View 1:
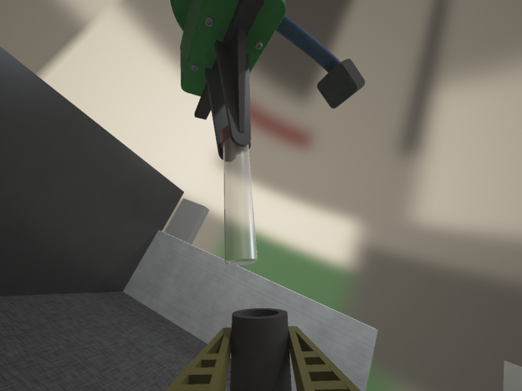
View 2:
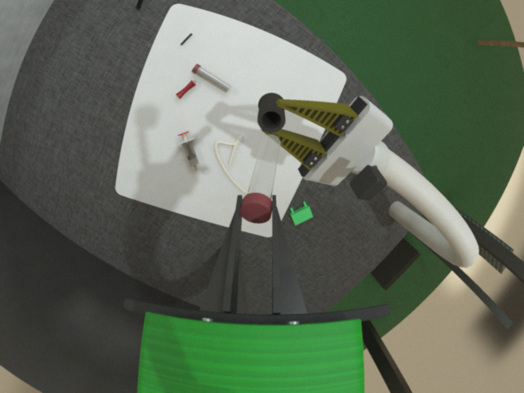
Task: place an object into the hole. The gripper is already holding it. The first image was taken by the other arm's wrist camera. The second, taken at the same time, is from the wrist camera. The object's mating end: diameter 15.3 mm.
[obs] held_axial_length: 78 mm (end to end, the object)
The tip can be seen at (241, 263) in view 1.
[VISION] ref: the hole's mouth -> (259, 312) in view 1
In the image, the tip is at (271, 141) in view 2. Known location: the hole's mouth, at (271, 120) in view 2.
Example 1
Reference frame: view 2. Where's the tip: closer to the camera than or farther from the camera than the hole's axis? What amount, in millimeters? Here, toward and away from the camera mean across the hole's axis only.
9.7 mm farther
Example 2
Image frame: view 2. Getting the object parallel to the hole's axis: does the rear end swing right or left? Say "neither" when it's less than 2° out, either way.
right
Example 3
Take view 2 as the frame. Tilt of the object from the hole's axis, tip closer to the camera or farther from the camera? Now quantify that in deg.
1° closer
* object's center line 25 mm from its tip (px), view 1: (239, 213)
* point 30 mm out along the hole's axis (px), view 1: (258, 245)
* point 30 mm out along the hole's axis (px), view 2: (271, 136)
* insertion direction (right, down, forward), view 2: [0.04, -0.71, 0.70]
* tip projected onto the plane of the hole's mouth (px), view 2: (271, 129)
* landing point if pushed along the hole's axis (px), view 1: (240, 315)
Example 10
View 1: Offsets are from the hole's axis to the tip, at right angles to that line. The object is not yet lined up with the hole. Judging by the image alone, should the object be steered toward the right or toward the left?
Toward the right
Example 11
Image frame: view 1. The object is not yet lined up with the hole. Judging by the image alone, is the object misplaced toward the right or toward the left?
Toward the left
